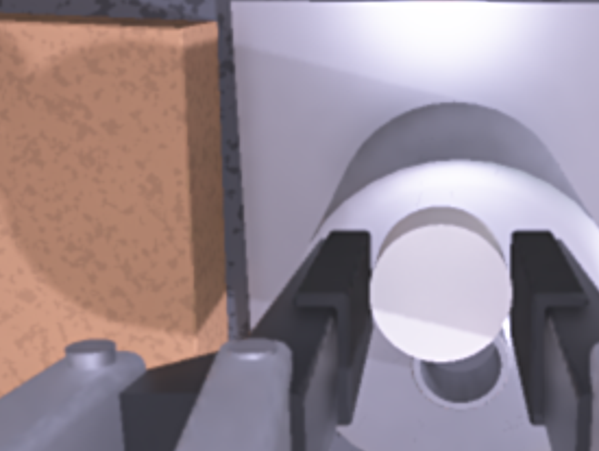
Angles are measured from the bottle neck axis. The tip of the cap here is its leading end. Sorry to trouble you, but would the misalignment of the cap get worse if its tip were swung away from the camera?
Yes
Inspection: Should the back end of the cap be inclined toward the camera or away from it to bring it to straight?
The back end should be inclined 2.9° away from the camera.
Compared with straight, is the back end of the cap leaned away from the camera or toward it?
Toward the camera
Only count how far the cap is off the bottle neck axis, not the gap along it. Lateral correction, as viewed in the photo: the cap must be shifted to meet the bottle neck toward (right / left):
Right
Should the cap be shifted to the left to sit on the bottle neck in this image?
No
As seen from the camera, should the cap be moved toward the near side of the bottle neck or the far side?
far
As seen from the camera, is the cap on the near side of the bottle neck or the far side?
near
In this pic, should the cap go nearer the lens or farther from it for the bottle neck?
Farther
